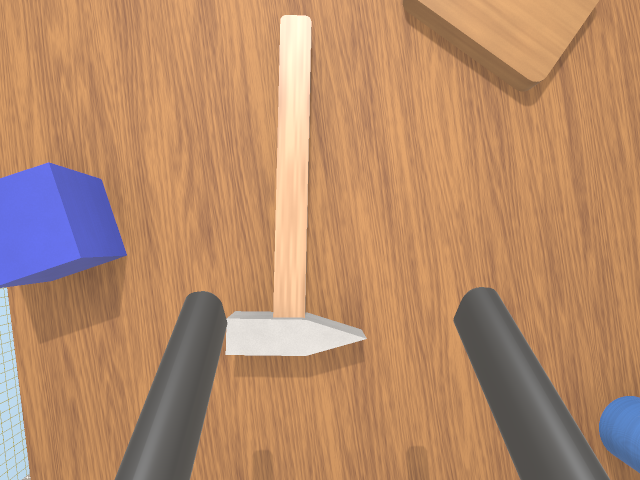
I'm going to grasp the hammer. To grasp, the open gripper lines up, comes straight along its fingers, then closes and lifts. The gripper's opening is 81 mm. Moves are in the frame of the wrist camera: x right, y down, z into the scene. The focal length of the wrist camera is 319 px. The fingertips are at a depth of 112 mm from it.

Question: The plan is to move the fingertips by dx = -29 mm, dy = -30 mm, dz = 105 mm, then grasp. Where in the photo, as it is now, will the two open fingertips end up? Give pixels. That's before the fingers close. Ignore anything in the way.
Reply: [229, 230] and [348, 229]

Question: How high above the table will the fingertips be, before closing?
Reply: 9 mm

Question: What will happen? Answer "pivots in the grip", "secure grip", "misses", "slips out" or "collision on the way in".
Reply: secure grip

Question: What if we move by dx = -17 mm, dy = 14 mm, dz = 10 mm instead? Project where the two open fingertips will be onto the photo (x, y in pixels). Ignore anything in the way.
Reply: [189, 340] and [400, 336]

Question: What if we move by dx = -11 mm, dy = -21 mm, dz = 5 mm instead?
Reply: [198, 246] and [419, 244]

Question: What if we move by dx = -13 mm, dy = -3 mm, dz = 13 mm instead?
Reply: [201, 293] and [408, 290]

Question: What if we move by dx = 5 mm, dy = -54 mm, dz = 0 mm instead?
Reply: [238, 152] and [468, 151]

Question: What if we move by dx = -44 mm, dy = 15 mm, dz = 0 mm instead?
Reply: [100, 350] and [332, 346]

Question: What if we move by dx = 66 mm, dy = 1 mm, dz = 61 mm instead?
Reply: [381, 285] and [529, 283]

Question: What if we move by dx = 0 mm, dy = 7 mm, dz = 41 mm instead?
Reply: [251, 305] and [419, 302]
